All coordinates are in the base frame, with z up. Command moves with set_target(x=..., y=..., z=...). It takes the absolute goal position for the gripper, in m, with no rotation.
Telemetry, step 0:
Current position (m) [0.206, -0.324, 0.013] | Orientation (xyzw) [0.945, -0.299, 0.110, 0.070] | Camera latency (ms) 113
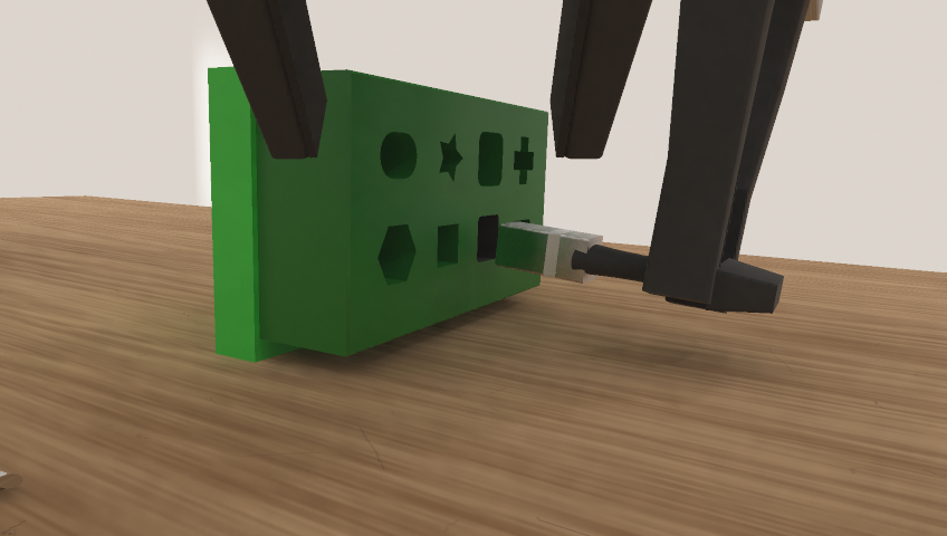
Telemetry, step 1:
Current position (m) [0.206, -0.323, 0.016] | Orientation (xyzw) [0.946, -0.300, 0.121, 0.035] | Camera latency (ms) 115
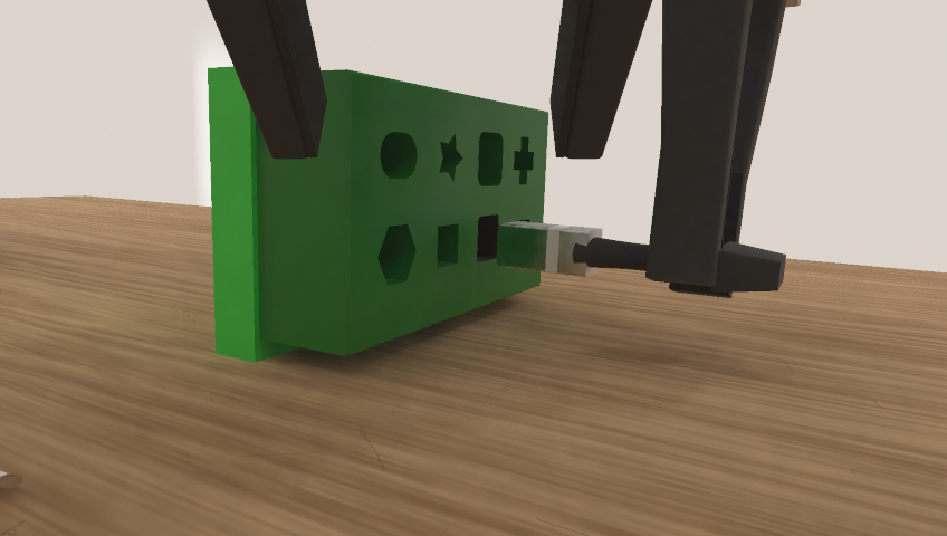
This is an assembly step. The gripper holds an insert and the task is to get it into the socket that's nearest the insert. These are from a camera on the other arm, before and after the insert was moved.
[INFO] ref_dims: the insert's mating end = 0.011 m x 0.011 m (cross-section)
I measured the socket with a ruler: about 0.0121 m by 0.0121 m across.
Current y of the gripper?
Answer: -0.323 m
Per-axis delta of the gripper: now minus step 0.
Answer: [0.000, 0.001, 0.003]
